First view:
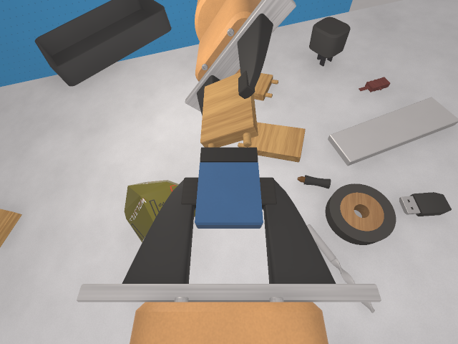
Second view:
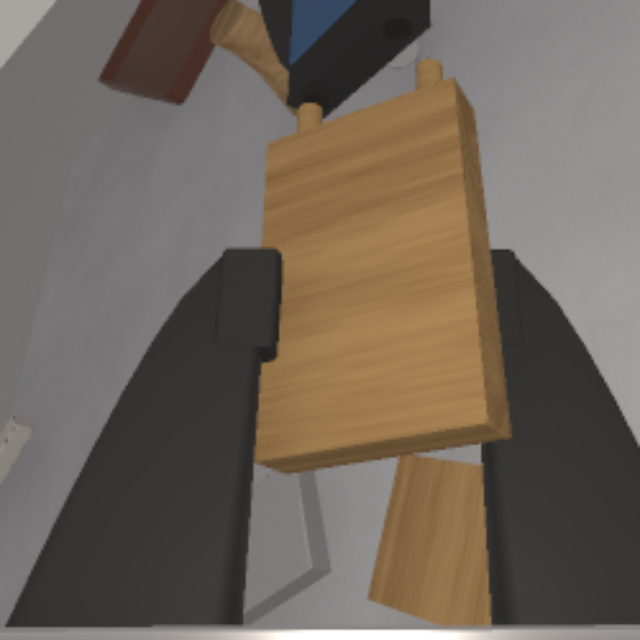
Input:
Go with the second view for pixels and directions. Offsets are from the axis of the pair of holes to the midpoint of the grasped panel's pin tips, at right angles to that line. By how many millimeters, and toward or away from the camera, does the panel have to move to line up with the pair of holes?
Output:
1.7 mm toward the camera.

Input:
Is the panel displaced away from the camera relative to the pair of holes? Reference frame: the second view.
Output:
Yes

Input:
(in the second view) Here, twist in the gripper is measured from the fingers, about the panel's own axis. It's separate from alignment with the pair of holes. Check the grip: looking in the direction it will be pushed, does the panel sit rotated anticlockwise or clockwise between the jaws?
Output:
It sits rotated anticlockwise between the jaws.

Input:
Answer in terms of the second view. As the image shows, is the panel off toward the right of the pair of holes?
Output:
Yes

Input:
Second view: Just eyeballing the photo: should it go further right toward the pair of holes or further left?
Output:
It should go further left.

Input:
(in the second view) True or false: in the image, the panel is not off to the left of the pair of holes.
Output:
True

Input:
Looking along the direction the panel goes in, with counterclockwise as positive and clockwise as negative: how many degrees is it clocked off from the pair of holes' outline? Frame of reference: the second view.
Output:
-23.9°

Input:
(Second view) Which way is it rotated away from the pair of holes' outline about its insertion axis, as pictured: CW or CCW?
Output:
CW

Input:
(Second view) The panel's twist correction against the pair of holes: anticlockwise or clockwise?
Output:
The twist correction is anticlockwise.
